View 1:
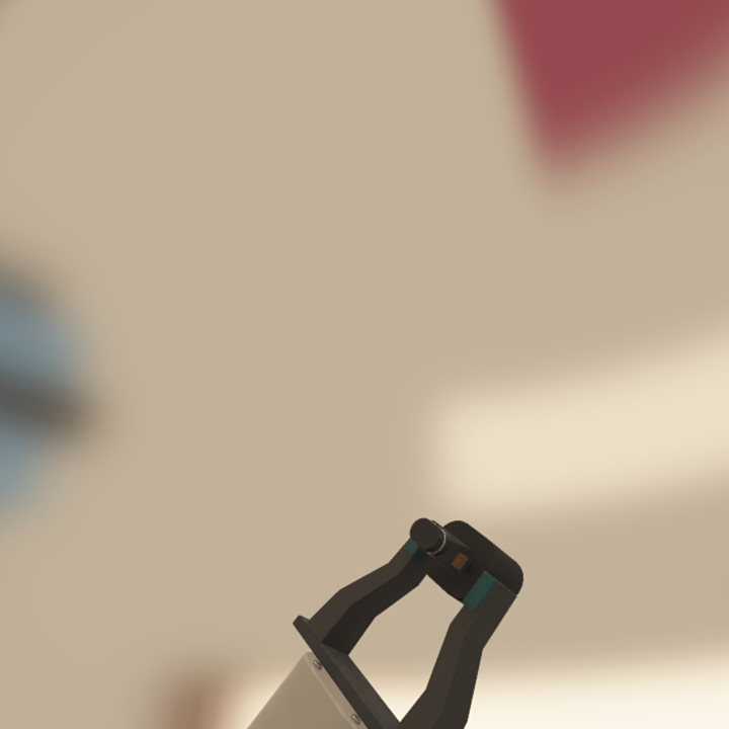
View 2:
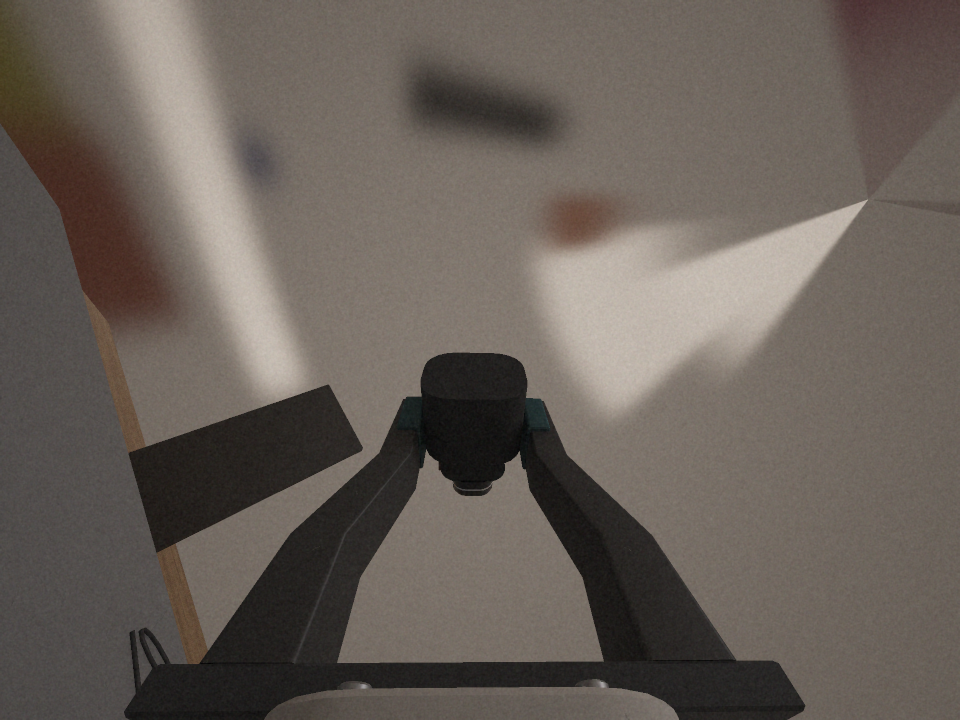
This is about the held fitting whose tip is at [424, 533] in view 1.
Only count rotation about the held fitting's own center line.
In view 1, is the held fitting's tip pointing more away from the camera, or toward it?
toward
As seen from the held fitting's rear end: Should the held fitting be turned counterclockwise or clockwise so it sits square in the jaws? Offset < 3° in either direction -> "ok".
ok
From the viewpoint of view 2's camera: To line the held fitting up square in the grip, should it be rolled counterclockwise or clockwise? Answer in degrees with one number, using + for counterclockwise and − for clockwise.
+0.5
